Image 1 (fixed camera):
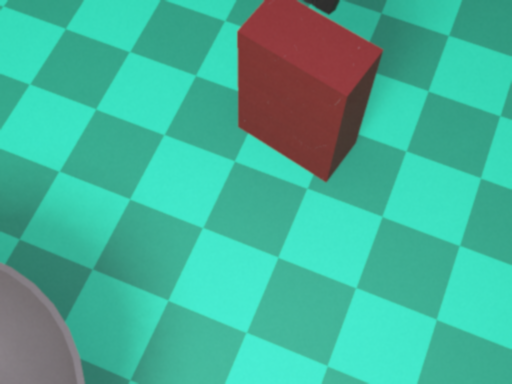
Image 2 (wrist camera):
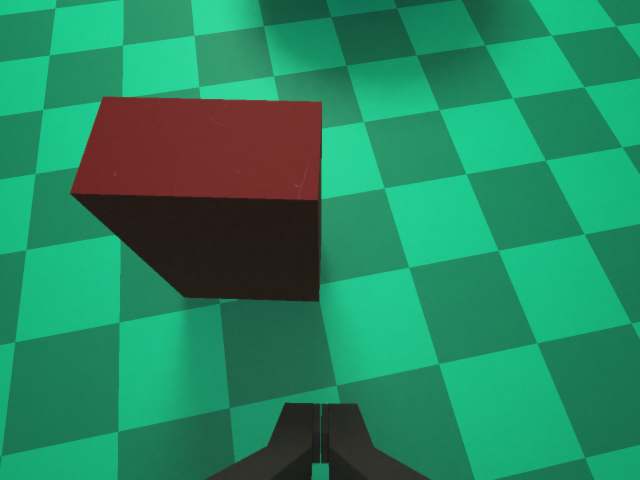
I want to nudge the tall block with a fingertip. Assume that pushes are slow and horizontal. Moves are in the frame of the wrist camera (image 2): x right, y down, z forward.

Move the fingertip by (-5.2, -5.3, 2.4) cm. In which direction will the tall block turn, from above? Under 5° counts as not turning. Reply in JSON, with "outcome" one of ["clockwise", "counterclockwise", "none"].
{"outcome": "clockwise"}

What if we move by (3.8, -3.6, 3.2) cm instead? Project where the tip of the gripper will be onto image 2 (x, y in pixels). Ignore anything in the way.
(412, 294)
